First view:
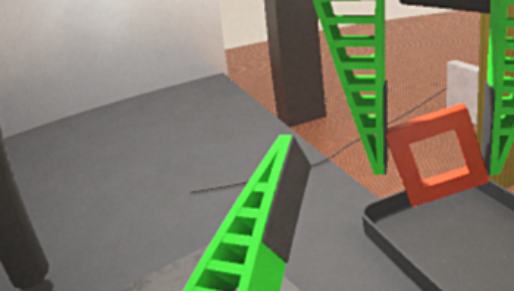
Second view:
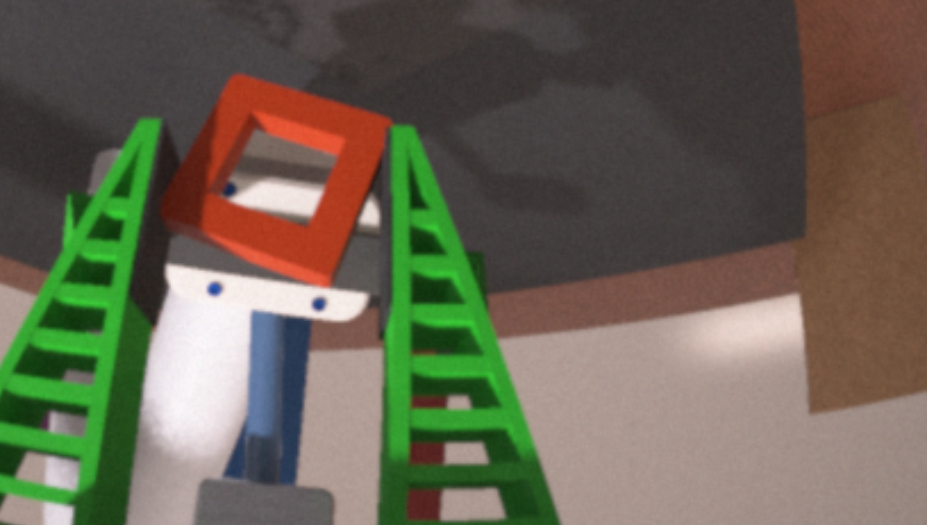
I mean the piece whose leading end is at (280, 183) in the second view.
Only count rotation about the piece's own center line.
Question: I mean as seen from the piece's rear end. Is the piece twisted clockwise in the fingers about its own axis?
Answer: yes

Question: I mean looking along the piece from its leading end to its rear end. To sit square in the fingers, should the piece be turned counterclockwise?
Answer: no

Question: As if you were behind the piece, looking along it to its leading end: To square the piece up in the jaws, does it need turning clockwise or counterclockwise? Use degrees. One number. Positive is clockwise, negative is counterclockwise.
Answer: -19
